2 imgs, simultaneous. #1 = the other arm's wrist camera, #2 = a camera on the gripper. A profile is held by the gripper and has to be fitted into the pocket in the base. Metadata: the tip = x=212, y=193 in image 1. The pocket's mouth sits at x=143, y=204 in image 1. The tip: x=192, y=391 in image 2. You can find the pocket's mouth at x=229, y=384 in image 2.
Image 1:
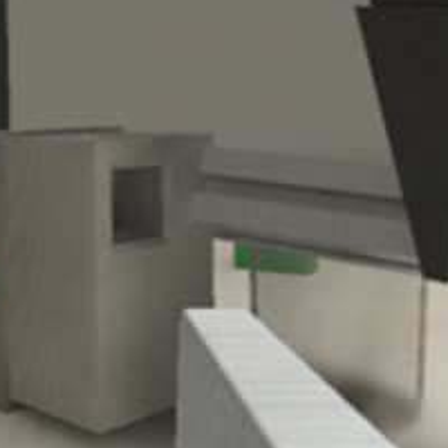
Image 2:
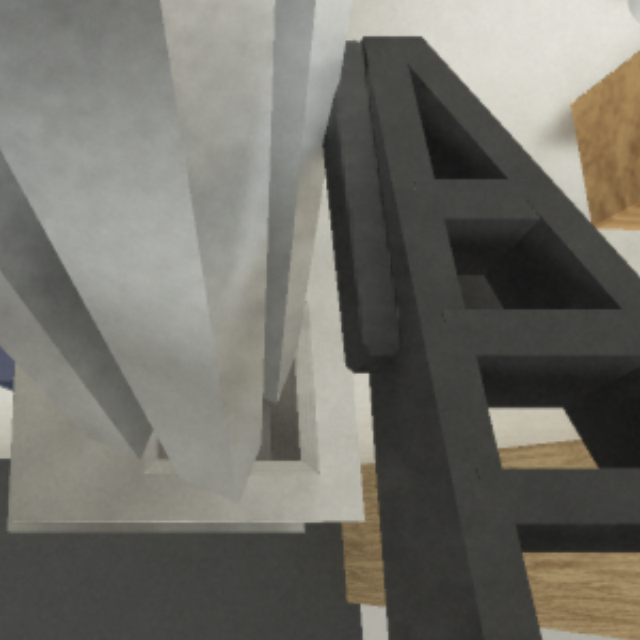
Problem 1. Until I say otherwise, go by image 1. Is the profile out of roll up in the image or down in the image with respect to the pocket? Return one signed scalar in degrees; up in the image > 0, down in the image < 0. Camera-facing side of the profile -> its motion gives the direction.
24
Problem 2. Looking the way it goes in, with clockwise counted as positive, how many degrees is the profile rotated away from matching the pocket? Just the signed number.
+24
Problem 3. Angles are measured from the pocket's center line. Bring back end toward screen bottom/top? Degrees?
Toward screen top, 3°
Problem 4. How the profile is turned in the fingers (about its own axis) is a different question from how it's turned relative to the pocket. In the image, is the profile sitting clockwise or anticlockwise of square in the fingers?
clockwise
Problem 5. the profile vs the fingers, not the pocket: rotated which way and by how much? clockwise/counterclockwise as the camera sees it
clockwise, 24°
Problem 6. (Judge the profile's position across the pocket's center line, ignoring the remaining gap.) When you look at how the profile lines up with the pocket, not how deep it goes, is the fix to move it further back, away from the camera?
No
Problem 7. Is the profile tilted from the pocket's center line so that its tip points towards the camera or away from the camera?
towards
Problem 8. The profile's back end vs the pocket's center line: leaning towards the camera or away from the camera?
away
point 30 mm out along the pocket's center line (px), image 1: x=232, y=214
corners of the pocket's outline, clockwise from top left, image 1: x=116, y=169, x=167, y=164, x=168, y=237, x=117, y=246
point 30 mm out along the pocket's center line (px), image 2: x=278, y=345
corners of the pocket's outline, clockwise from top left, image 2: x=156, y=311, x=295, y=314, x=304, y=459, x=158, y=458
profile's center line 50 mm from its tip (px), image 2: x=150, y=245
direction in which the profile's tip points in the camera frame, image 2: [0.12, 0.41, 0.90]
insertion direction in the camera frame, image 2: [-0.08, 0.34, 0.94]
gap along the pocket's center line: 17.4 mm
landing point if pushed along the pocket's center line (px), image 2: x=174, y=408
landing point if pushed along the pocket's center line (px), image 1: x=162, y=189
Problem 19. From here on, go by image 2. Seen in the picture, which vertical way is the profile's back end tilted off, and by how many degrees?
Up, 5°
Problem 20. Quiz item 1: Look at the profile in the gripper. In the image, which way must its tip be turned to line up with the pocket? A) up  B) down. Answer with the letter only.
A
